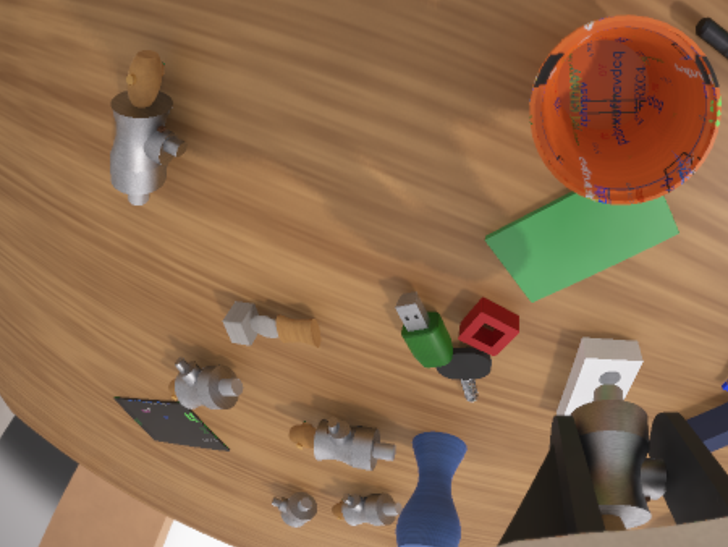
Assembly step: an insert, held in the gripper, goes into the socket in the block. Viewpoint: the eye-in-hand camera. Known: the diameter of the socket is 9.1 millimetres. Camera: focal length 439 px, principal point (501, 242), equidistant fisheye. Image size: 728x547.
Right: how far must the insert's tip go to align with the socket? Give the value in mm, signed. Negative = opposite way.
+1.4

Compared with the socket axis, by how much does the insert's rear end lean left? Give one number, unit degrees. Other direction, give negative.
+8

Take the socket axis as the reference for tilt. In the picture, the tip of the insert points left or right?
right

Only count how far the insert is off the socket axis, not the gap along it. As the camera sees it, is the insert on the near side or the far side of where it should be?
the near side

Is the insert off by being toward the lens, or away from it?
Toward the lens, 32.4 mm.

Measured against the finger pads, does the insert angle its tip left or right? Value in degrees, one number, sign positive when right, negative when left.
+7

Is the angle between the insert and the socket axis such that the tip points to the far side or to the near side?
near side

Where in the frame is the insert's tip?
(608, 392)

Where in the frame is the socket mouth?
(609, 378)

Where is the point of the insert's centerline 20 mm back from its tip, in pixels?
(607, 451)

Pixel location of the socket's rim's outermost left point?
(598, 380)

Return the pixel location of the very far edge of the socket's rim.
(611, 385)

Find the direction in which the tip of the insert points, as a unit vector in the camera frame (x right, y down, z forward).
[0.15, -0.60, 0.78]

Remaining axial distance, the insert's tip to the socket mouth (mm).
30.4 mm

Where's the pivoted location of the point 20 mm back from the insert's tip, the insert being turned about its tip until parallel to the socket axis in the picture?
(618, 449)
